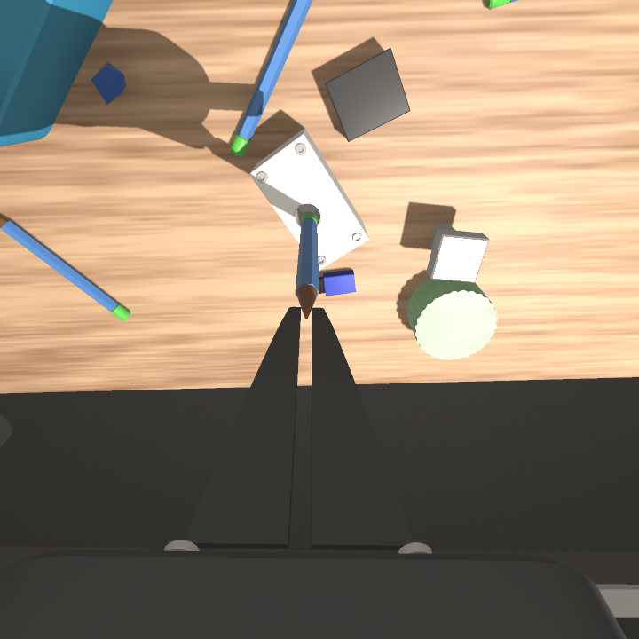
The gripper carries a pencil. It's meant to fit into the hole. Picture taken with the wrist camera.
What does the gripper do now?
It's lined up and straight, so slide it straight in.
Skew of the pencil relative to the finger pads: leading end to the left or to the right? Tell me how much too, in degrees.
0 degrees
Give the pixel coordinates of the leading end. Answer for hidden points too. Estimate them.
(309,218)
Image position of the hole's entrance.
(307,217)
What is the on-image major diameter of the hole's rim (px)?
26
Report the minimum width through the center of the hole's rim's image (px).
25
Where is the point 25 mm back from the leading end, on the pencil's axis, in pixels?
(308,232)
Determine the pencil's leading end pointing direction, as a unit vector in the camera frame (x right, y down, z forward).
[-0.01, -0.51, 0.86]
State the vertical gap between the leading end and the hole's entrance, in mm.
3.7
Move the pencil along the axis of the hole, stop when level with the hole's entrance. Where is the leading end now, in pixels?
(309,217)
